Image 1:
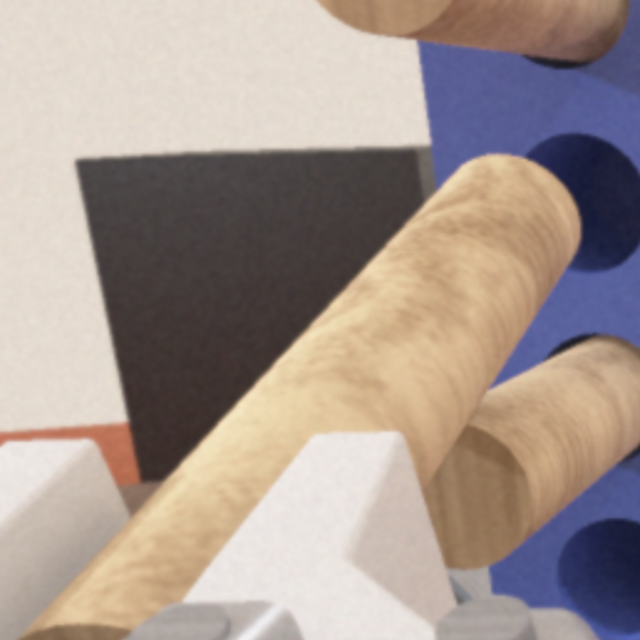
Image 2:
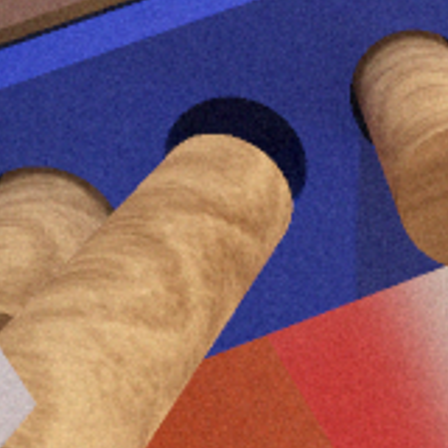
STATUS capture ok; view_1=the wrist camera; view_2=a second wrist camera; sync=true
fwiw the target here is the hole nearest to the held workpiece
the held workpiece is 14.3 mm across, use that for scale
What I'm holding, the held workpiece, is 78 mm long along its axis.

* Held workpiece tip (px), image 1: (512, 219)
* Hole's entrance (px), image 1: (580, 204)
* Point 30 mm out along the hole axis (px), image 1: (486, 222)
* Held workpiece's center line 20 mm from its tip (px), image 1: (450, 299)
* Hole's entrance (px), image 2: (236, 165)
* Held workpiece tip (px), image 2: (226, 196)
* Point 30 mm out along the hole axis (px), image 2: (236, 238)
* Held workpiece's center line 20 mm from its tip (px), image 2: (166, 273)
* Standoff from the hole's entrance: 18.7 mm
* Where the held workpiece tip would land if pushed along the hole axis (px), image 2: (227, 155)
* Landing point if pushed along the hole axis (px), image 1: (568, 208)

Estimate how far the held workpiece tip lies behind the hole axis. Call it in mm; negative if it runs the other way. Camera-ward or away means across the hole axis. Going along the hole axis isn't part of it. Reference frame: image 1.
1.5

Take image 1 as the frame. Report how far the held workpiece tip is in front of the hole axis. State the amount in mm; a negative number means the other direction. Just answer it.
-1.5

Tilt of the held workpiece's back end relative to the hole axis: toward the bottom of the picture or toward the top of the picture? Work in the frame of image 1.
Down

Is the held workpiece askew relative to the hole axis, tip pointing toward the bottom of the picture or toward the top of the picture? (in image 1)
Up

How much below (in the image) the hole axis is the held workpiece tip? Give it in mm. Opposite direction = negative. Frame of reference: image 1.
0.2

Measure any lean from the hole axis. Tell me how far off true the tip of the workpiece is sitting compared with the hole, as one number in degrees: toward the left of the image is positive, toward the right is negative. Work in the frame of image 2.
-17°

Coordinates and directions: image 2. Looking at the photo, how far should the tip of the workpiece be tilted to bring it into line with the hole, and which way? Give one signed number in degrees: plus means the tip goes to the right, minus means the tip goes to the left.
-17°

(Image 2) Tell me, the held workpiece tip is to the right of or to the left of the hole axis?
Left

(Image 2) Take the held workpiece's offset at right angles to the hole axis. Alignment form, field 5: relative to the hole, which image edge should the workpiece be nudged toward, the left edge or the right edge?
Right edge
